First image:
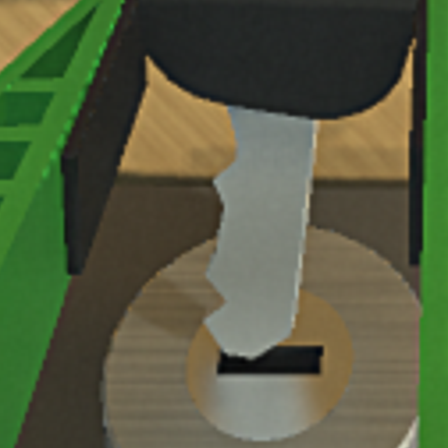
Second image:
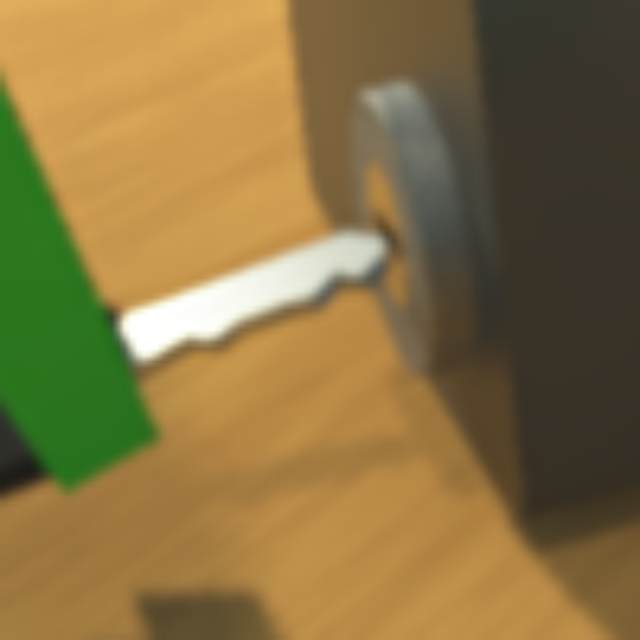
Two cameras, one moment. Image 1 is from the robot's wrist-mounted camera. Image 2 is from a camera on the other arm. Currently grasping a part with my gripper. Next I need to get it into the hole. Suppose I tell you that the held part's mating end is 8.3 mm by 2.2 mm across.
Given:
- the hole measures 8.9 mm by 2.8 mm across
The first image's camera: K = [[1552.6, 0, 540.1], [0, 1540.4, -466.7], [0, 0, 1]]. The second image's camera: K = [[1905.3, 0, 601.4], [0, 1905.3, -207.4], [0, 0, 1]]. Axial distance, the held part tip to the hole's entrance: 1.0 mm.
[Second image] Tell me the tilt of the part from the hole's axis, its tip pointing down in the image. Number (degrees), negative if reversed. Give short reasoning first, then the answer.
Tip at [385, 252]
30 mm back along its center line: [83, 373]
If it were straight, that would be at [69, 327]
The difference has a component of 48.6 px down in the image
At about 11.04 px/mm, that's 48.6 / 11.04 = 4.4 mm
Its tail end leans asin(4.4 / 30) = 8° that way, so its tip points up in the image
Final answer: -8

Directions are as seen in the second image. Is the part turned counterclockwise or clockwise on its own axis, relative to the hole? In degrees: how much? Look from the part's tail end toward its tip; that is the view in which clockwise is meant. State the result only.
clockwise, 8°

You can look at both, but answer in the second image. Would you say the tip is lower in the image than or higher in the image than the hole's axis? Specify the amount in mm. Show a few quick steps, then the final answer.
Tip at [385, 252], hole at [387, 234]
Gap along the axis ≈ 1.0 mm
Pushed straight in, it lands at [394, 250]
Its miss has a component of 17.3 px down in the image
Scale that way ≈ 10.41 px/mm
Offset = 17.3 / 10.41 = 1.7 mm
Final answer: lower, 1.7 mm

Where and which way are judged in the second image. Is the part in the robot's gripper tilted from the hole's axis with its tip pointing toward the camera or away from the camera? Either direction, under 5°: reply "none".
toward

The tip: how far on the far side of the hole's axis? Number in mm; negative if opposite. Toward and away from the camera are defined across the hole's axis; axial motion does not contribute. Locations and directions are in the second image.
-1.9

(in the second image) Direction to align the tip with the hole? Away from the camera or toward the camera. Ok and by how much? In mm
away, 1.9 mm

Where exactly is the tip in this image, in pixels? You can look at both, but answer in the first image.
[242, 345]

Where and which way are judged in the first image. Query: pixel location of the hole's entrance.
[270, 360]

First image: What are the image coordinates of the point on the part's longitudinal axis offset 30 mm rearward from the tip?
[274, 51]

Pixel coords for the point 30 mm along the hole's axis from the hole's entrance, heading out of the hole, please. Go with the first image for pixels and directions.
[271, 117]

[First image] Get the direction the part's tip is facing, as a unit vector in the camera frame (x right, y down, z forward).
[-0.14, 0.95, 0.28]

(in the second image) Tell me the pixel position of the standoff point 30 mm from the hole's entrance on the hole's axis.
[76, 307]

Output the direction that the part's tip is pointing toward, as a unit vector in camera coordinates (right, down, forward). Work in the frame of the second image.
[0.92, -0.32, 0.23]

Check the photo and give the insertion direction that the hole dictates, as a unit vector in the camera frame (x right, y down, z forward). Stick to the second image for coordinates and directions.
[0.93, -0.15, 0.34]

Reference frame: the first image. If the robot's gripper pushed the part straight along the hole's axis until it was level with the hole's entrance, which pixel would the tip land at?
[242, 352]
